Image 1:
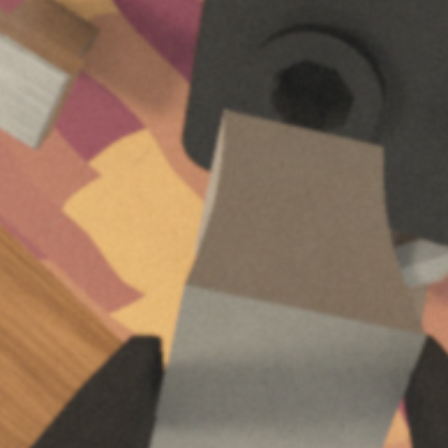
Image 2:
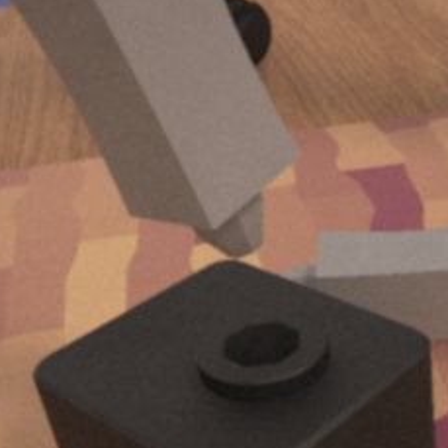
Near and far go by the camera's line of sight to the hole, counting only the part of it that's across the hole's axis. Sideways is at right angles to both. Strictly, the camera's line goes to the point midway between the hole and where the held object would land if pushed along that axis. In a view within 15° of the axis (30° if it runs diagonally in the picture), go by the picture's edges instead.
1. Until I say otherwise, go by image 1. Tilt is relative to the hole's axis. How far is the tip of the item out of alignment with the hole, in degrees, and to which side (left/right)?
8 degrees, left
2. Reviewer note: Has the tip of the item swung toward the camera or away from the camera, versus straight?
The tip has swung 13° away from the camera.
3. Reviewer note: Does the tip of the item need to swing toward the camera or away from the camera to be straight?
The tip needs to swing 13° toward the camera.
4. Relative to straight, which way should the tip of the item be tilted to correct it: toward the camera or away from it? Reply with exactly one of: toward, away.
toward
